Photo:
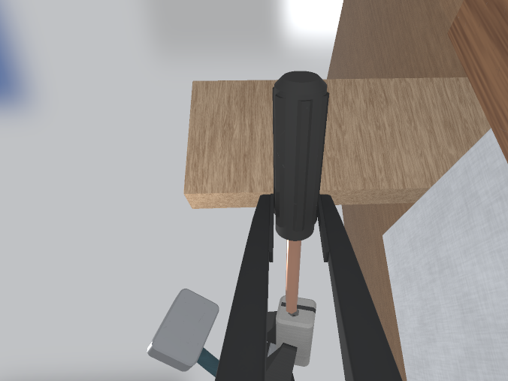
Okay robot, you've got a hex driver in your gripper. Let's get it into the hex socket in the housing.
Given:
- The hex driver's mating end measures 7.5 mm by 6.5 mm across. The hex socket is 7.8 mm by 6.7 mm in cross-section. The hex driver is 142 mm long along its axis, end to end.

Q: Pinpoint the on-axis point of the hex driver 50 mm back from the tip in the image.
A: [293, 254]
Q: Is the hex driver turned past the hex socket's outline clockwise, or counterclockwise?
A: counterclockwise
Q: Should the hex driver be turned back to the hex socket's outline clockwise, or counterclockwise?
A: clockwise
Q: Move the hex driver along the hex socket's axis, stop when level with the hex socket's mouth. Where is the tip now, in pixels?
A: [290, 316]
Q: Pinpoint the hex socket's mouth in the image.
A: [293, 311]
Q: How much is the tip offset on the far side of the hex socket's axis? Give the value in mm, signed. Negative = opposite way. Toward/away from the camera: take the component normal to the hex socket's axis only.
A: -4
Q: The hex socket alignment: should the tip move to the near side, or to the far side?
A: Far side
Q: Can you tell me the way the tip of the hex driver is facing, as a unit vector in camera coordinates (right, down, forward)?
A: [0.00, 0.78, 0.63]
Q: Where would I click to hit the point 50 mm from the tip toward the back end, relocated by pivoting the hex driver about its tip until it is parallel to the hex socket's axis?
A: [293, 254]
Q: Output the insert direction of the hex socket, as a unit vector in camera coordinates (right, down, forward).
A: [0.00, 0.78, 0.63]
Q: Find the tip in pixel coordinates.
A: [291, 309]
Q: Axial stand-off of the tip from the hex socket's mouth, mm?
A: 9 mm
